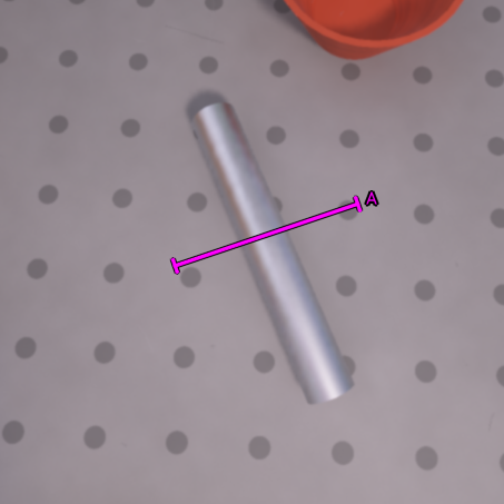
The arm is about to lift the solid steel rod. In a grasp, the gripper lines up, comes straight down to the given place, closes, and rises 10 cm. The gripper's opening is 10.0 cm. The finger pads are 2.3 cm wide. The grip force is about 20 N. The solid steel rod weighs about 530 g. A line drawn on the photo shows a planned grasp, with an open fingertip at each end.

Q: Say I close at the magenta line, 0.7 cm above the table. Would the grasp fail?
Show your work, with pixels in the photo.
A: Open fingertips: (175, 265) and (357, 203)
Way in: clear.
The fingers overlap it by 1.7 cm from their tips.
Width at the pads: 2.4 cm
Once gripped, the pads press on it head-on.
Weight: about 530 g
Center of mass: (268, 246), 0.7 cm horizontally from the middle of where it's gripped
The pads can hold that.
Answer: No.
